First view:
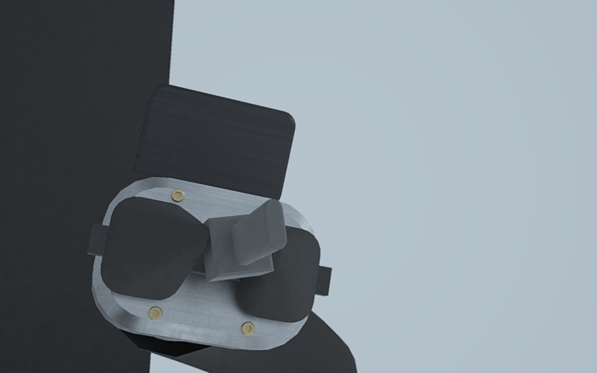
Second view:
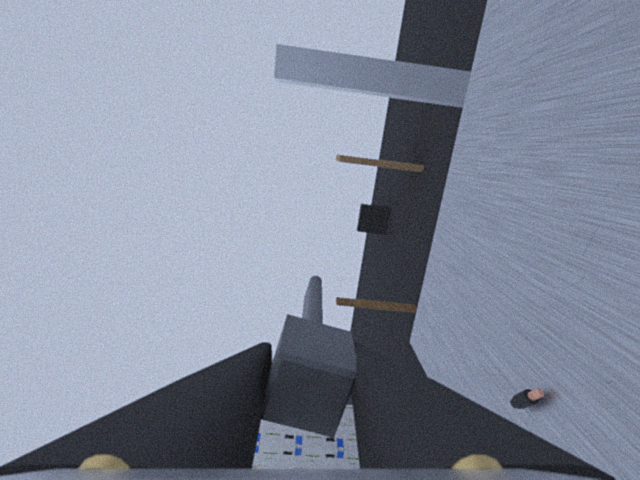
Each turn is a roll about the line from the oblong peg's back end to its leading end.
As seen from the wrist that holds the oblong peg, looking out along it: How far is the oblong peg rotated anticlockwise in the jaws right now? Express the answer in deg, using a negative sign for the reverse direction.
-17
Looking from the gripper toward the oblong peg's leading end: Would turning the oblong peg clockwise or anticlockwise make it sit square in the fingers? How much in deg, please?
17° anticlockwise
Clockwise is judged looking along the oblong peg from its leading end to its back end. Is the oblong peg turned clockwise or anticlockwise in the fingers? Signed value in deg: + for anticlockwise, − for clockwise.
17
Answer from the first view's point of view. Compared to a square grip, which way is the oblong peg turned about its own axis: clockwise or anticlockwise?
Anticlockwise
